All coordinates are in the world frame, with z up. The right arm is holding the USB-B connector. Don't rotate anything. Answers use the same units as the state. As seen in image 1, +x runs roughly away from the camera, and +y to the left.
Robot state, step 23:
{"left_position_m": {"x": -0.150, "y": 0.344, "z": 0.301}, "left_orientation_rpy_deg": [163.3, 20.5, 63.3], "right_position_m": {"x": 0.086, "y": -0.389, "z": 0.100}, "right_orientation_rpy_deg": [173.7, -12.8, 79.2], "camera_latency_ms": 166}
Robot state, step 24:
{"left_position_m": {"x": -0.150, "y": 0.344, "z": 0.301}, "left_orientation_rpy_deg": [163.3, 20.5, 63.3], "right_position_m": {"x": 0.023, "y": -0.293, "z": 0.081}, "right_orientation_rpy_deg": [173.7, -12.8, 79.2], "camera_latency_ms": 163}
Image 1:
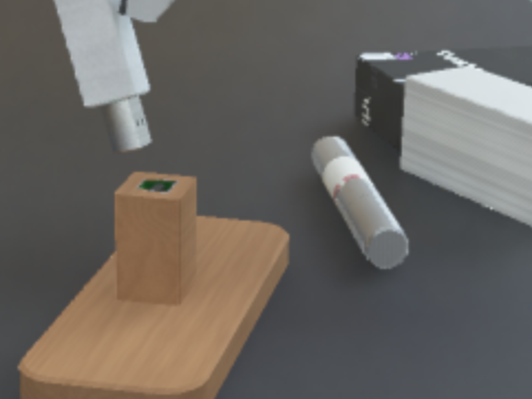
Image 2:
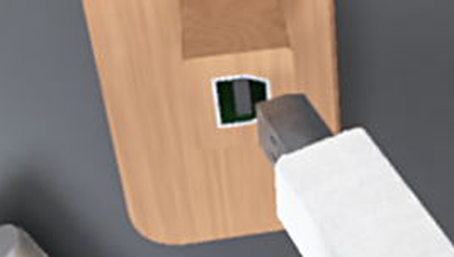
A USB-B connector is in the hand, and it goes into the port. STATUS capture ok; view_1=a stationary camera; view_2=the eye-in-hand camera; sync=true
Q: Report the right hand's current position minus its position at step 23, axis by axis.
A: {"x": -0.063, "y": 0.096, "z": -0.019}
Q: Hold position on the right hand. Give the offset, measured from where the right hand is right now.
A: {"x": 0.000, "y": 0.000, "z": 0.000}
